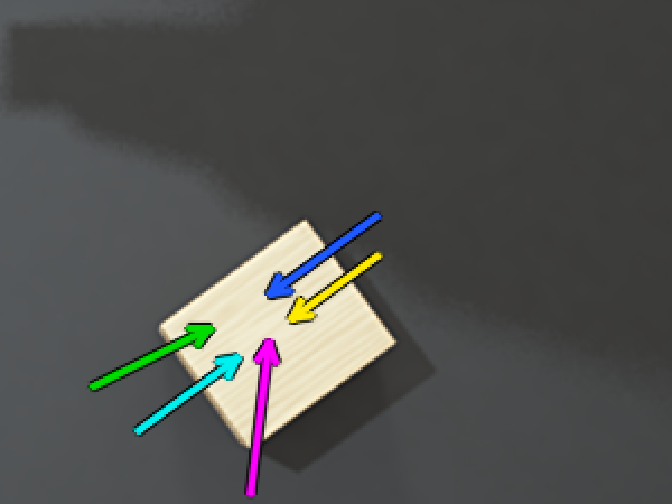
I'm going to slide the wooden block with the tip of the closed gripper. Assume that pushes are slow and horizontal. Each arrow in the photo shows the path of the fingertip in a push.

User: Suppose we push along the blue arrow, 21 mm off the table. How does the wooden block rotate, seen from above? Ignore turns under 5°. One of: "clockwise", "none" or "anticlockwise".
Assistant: anticlockwise
